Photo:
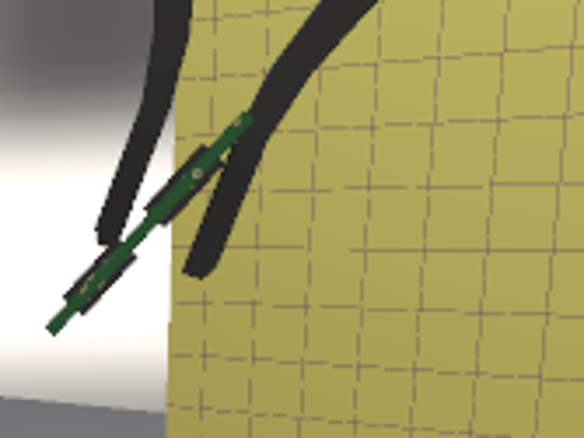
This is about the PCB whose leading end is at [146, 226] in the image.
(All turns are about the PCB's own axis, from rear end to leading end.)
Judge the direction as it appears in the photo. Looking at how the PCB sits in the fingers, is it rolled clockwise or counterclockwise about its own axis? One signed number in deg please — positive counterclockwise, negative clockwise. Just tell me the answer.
-23
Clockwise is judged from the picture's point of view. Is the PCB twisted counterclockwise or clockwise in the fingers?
Clockwise
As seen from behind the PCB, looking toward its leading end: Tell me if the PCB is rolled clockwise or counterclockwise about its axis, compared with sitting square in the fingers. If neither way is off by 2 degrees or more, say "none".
Counterclockwise
